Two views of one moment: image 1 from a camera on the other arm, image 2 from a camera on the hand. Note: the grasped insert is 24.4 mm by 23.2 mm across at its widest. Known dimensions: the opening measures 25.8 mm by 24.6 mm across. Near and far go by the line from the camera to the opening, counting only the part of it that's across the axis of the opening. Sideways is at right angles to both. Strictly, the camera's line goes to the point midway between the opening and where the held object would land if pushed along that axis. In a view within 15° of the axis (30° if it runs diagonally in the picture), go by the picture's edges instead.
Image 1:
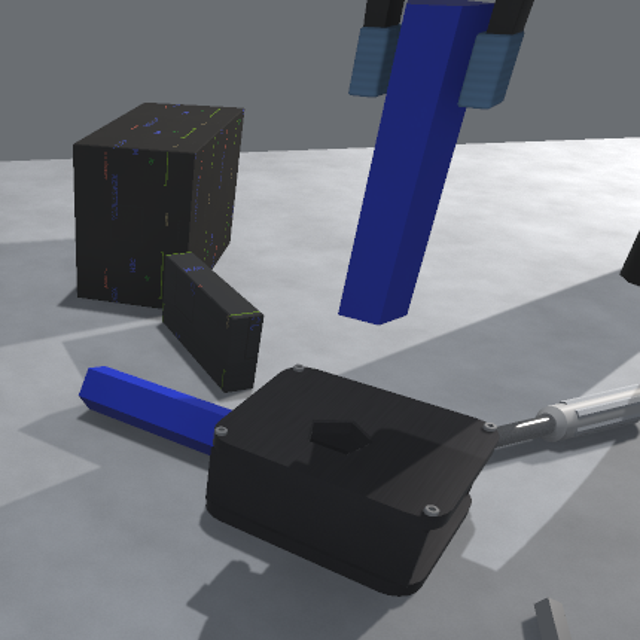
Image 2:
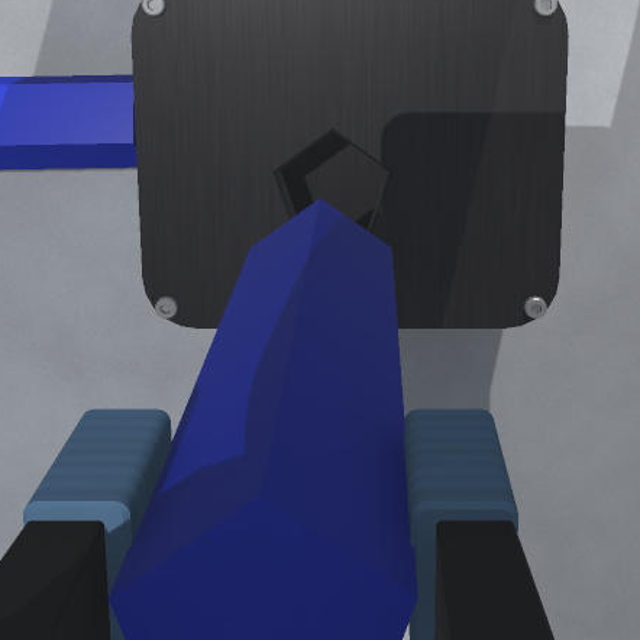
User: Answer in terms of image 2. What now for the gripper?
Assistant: Shift the grasped insert 1 mm up in the image. Then push it straight in.
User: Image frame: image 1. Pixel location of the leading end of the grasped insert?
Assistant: (369, 310)
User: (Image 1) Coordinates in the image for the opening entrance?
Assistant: (338, 435)
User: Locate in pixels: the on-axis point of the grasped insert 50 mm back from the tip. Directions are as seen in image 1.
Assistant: (407, 157)
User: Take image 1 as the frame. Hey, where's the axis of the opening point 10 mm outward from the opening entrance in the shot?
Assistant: (344, 413)
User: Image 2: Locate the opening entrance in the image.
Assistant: (333, 190)
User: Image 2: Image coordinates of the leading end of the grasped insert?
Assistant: (321, 269)
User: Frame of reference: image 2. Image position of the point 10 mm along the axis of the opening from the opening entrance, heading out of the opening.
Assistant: (331, 202)
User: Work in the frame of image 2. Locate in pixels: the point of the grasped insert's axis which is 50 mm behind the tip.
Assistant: (300, 408)
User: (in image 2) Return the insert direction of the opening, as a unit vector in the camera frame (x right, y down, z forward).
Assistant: [0.00, -0.18, 0.98]
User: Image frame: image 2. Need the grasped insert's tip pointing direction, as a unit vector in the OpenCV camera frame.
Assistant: [0.00, -0.18, 0.98]
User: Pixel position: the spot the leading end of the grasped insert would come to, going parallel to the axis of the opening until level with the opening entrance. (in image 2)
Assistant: (333, 192)
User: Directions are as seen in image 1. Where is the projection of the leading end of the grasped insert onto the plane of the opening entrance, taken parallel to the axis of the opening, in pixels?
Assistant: (338, 435)
